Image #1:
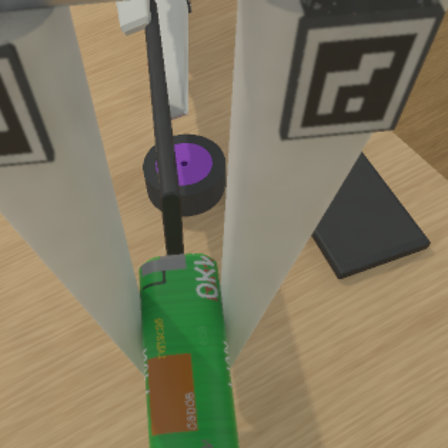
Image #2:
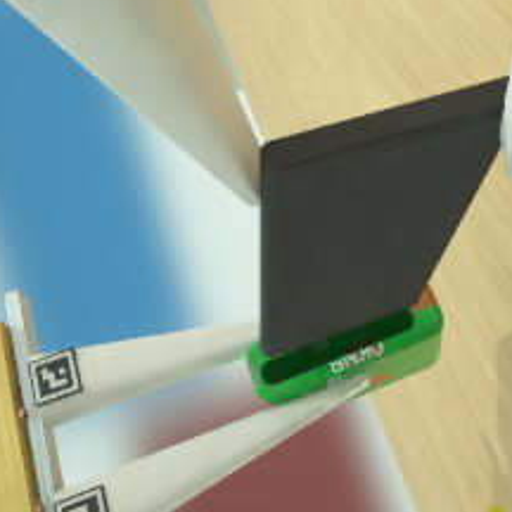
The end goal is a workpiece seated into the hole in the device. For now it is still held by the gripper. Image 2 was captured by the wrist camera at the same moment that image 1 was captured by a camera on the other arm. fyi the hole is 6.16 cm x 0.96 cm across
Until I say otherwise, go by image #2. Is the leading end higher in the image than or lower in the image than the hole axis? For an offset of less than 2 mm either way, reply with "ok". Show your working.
Leading end at (340, 322), hole at (338, 345)
Gap along the axis ≈ 21.5 mm
Pushed straight in, it lands at (346, 335)
Its miss has a component of 10.1 px up in the image
Scale that way ≈ 2.66 px/mm
Offset = 10.1 / 2.66 = 3.8 mm
Answer: Higher

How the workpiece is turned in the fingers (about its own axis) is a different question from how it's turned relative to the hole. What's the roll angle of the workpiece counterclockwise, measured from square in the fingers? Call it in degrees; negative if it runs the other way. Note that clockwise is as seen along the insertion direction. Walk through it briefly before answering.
Across its leading end, its midline runs from (263, 350) to (413, 296)
Square in the fingers, that would run from (259, 326) to (419, 319)
So it's rolled about 17° counterclockwise
Answer: 17

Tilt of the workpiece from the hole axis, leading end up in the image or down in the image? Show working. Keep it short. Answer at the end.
Leading end at (340, 322)
50 mm back along its center line: (356, 271)
If it were straight, that would be at (324, 284)
The difference has a component of 14.1 px up in the image
At about 3.29 px/mm, that's 14.1 / 3.29 = 4.3 mm
Its rear end leans asin(4.3 / 50) = 5° that way, so its leading end points down in the image
Answer: Down

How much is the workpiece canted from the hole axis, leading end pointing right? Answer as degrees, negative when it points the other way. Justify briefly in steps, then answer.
Leading end at (340, 322)
50 mm back along its center line: (356, 271)
If it were straight, that would be at (324, 284)
The difference has a component of 30.8 px right
At about 3.36 px/mm, that's 30.8 / 3.36 = 9.2 mm
Its rear end leans asin(9.2 / 50) = 11° that way, so its leading end points left
Answer: -11
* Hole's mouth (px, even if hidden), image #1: (185, 298)
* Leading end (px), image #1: (175, 253)
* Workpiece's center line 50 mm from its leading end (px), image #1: (166, 167)
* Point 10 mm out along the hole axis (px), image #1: (183, 274)
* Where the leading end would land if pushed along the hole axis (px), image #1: (179, 303)

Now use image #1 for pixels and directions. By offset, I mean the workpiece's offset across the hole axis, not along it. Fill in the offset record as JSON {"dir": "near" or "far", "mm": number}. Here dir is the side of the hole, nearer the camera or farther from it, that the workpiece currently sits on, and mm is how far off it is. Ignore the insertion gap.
{"dir": "far", "mm": 4.3}
